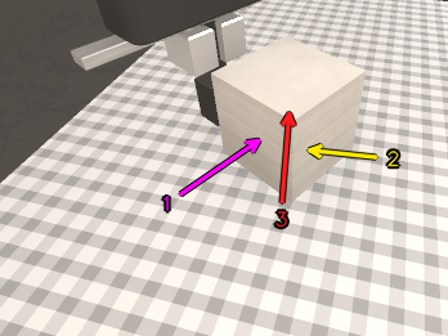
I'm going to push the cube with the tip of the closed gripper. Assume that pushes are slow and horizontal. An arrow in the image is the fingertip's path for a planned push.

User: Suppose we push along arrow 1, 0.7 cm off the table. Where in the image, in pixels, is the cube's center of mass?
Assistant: (289, 115)

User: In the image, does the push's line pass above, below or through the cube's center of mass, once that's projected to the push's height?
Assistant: Above it

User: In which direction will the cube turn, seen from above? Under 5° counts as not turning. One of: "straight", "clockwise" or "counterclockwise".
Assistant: clockwise
